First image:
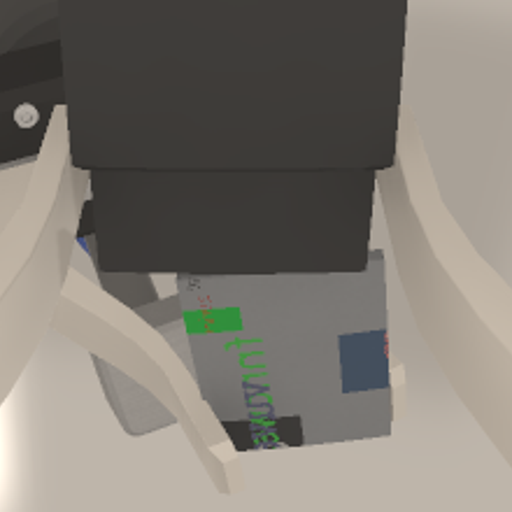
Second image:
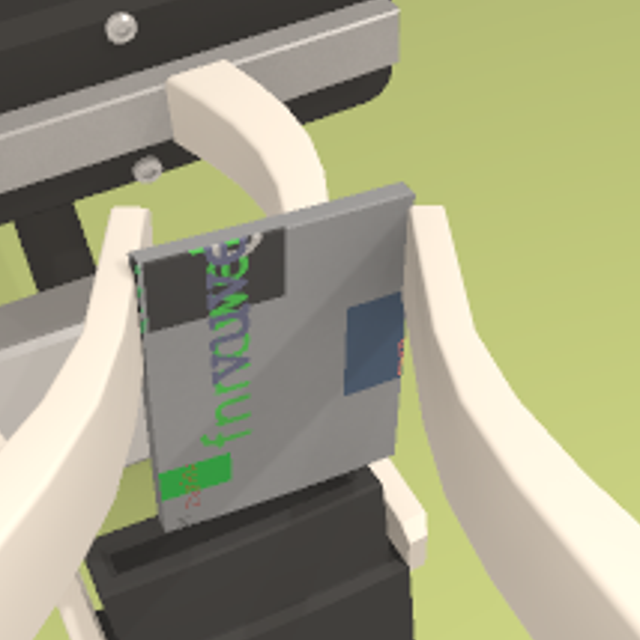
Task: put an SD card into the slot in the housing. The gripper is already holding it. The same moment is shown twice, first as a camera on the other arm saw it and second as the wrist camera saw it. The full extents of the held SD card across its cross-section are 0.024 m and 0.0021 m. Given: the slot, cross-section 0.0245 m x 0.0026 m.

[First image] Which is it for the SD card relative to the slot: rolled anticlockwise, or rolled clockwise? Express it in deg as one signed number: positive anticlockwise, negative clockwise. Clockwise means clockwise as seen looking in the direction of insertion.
1

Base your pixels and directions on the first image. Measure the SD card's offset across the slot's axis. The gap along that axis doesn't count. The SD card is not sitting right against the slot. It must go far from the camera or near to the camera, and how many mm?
Near to the camera, by 0.6 mm.

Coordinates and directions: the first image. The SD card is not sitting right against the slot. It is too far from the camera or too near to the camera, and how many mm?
Too far from the camera, by 0.6 mm.

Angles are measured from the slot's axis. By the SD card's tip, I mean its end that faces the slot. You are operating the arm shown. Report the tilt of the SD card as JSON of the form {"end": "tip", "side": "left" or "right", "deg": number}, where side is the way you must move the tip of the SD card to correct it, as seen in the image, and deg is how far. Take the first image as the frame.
{"end": "tip", "side": "right", "deg": 7}

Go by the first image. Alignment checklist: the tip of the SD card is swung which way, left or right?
left

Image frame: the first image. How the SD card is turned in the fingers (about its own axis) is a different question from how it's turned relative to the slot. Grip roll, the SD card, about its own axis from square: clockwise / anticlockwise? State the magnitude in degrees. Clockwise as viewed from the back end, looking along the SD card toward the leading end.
24° anticlockwise

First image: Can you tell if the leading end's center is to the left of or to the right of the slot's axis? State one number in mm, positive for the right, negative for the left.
5.3
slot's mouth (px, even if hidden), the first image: [232, 256]
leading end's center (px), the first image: [279, 265]
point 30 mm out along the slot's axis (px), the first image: [232, 428]
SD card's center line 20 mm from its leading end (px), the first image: [294, 383]
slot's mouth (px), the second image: [229, 515]
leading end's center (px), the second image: [279, 488]
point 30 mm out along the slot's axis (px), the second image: [171, 292]
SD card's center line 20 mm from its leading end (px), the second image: [278, 336]
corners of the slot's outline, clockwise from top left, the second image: [107, 550], [337, 460], [349, 476], [115, 570]
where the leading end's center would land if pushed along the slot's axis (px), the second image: [281, 498]
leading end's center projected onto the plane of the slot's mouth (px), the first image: [279, 254]

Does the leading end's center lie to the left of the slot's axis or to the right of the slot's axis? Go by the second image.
right

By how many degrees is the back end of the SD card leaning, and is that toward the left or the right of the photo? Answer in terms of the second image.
7°, toward the right.

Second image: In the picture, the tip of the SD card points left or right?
left
